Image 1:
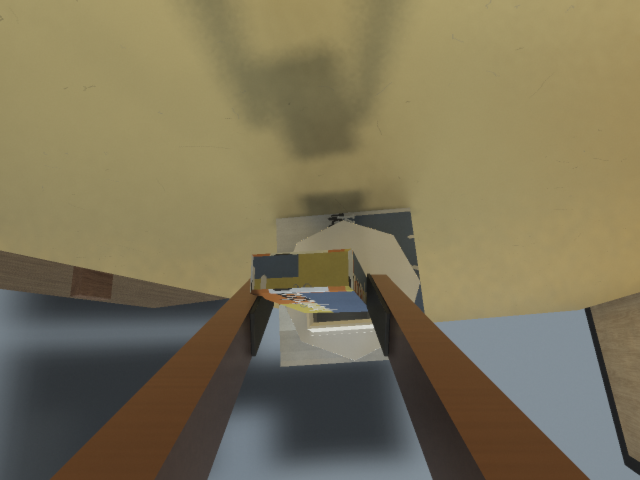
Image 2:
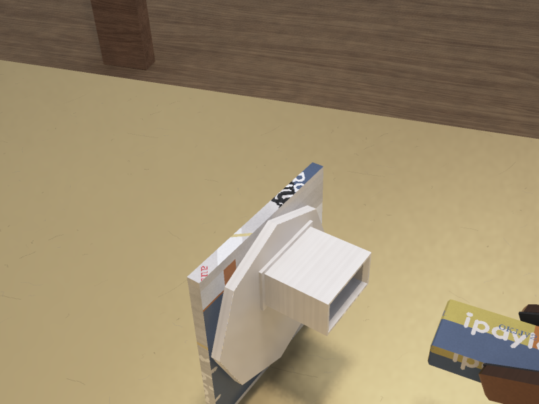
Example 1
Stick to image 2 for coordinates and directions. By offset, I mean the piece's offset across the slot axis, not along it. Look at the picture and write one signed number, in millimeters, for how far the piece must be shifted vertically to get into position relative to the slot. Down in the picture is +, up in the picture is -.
+2 mm

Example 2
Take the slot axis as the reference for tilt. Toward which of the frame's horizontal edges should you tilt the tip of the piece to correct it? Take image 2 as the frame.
Toward the top edge

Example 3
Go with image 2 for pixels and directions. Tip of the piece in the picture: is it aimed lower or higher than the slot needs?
lower

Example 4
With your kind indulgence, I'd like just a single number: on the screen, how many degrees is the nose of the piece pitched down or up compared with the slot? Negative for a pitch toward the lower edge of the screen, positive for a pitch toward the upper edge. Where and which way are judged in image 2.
-6.7°

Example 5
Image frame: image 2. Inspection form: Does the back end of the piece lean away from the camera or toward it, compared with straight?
The back end leans 5.5° away from the camera.

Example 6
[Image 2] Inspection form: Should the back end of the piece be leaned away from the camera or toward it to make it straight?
The back end should be leaned 5.5° toward the camera.

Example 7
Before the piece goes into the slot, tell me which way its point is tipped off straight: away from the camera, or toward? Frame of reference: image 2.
Toward
